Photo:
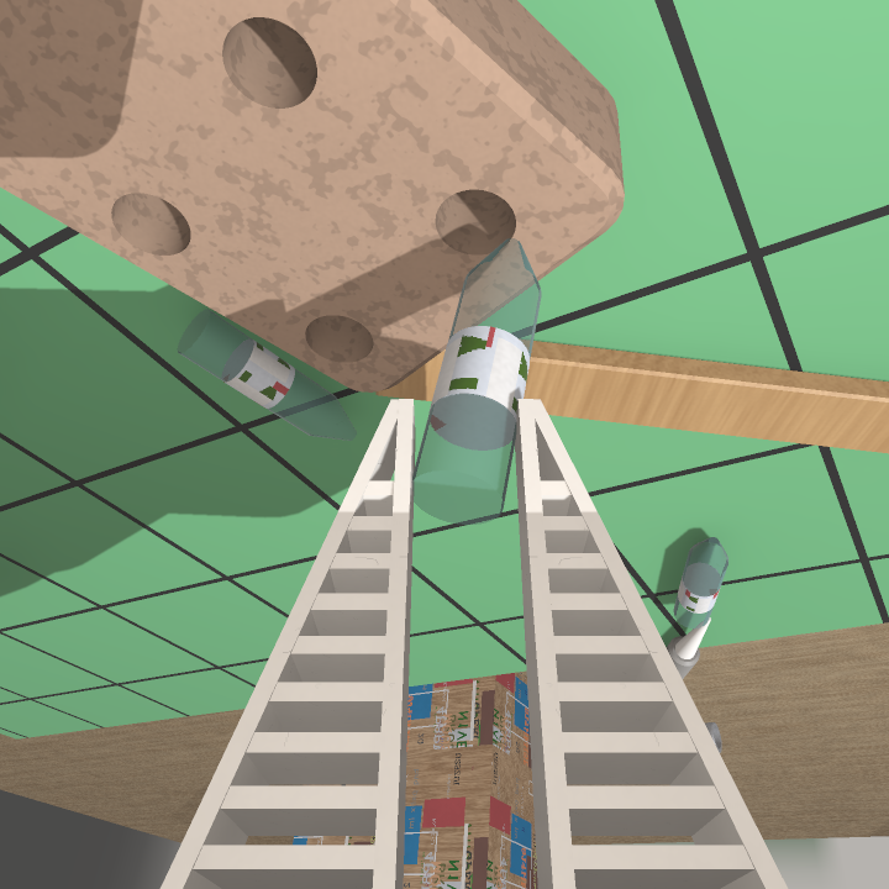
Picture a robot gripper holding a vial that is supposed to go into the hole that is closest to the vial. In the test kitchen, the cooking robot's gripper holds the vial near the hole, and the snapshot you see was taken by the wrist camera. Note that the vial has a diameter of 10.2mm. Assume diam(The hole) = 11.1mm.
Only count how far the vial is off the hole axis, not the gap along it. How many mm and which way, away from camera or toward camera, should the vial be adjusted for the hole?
1.5 mm toward the camera.
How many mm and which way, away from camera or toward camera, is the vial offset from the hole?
1.5 mm away from the camera.
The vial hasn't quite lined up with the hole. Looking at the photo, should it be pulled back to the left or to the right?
It should be pulled back to the left.
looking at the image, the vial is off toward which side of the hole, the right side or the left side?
the right side
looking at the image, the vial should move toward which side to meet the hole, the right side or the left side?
the left side
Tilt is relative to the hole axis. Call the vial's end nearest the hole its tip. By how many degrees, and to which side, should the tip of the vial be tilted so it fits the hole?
7° to the left
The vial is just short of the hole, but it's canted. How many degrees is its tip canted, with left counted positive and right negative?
-7°
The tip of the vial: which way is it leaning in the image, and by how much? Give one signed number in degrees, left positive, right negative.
-7°
